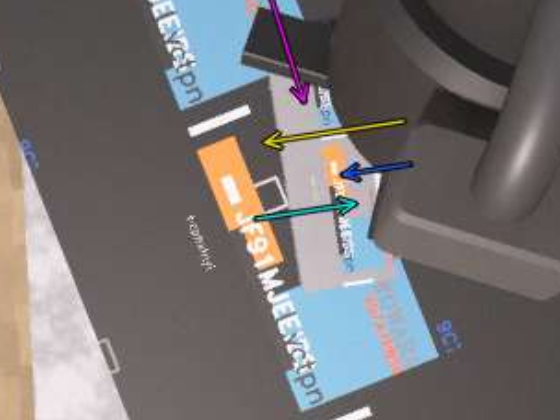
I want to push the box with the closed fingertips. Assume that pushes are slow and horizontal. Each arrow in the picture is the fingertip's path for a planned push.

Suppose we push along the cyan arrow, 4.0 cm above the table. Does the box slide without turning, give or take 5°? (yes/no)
no
